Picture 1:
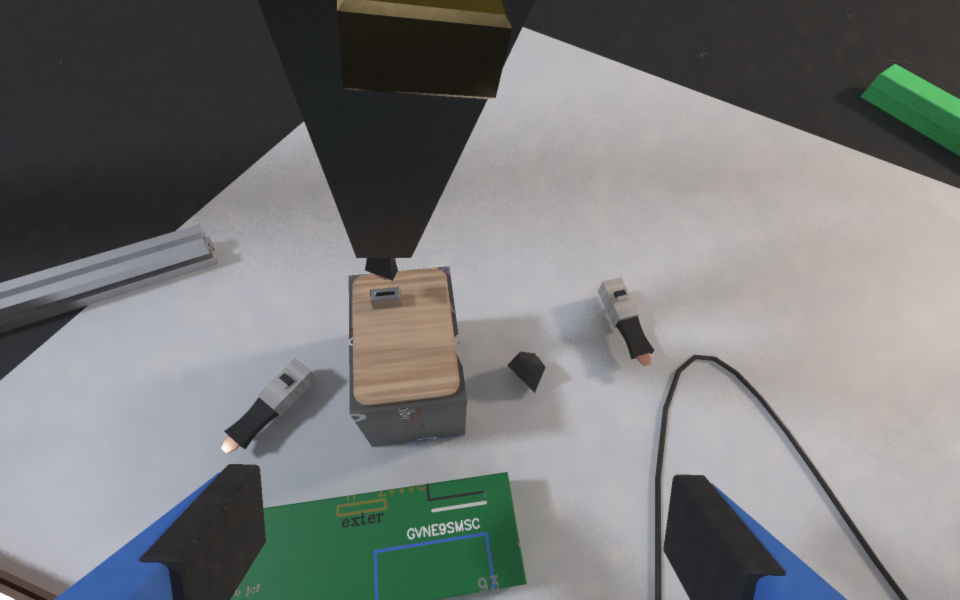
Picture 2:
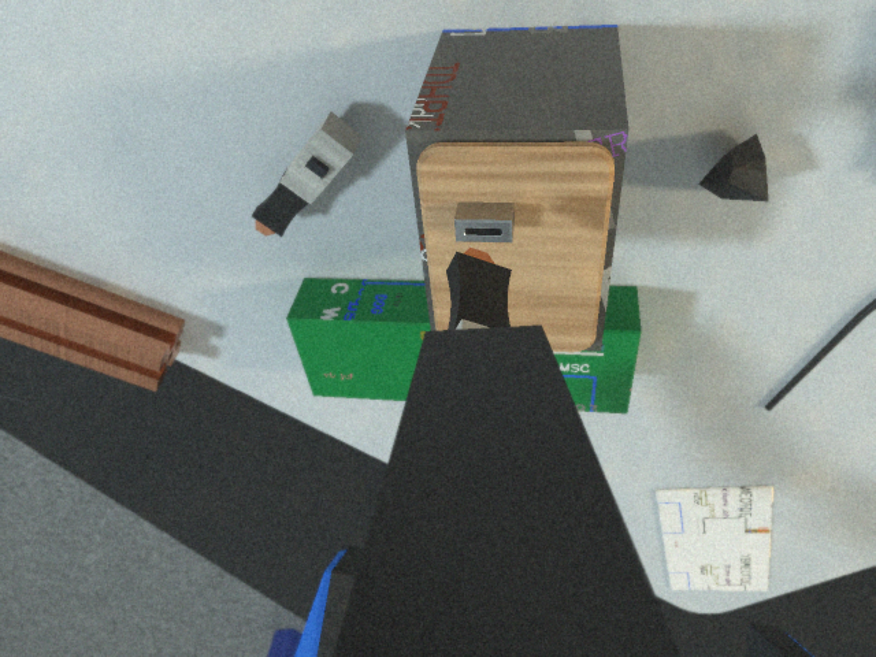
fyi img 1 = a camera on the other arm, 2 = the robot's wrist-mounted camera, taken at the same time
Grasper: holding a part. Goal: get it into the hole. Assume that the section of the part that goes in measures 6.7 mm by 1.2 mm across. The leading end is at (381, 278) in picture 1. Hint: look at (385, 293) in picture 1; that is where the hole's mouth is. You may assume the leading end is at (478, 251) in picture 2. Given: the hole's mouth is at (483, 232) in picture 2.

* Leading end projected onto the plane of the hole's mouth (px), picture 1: (384, 289)
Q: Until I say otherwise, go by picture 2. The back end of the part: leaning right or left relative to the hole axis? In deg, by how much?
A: 7° right
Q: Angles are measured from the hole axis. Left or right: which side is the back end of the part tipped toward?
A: Right
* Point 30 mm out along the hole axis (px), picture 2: (463, 348)
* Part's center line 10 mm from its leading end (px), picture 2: (478, 289)
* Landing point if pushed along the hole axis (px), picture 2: (482, 225)
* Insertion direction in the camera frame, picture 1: [-0.03, 0.49, 0.87]
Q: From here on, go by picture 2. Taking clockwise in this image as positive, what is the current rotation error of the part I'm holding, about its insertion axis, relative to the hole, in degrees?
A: +26°
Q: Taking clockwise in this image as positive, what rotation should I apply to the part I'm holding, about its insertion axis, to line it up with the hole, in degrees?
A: -26°
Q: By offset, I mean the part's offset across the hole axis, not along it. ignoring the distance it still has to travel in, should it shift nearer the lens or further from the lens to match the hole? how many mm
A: further from the lens, 1.6 mm
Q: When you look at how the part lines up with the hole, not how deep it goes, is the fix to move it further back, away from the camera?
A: Yes
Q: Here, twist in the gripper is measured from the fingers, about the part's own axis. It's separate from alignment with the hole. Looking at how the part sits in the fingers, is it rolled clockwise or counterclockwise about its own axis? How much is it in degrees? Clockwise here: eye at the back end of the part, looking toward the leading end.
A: 26° clockwise
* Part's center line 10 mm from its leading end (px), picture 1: (381, 262)
